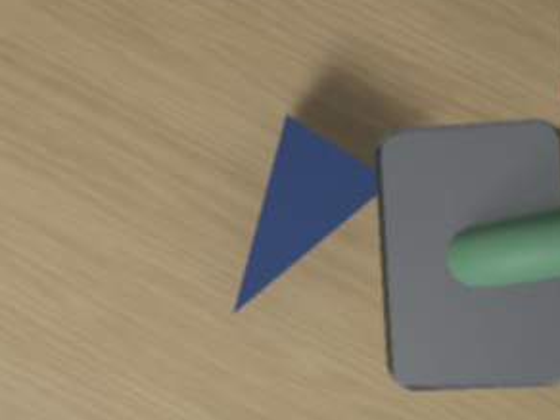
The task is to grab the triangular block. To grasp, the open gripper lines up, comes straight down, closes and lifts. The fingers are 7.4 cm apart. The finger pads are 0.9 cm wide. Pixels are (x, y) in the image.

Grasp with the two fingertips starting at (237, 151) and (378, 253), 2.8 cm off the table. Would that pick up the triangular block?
Yes
